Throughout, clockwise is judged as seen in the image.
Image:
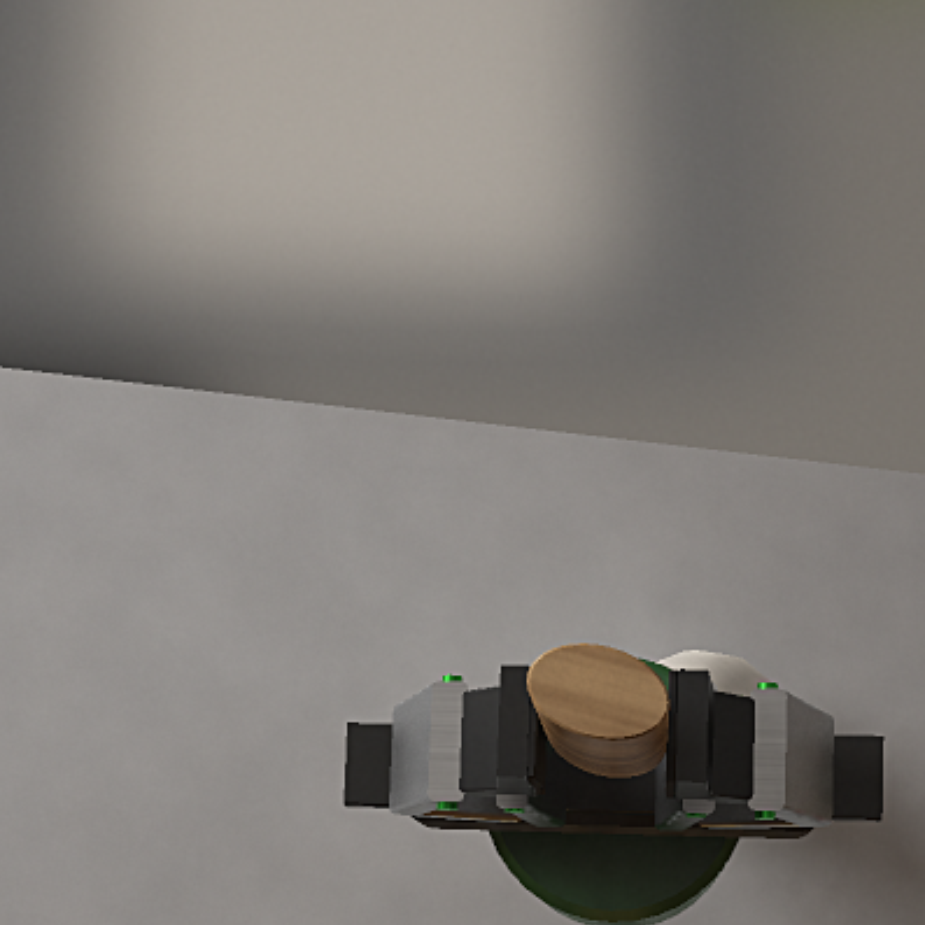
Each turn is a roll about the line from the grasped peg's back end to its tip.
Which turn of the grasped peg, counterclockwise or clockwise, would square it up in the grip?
counterclockwise
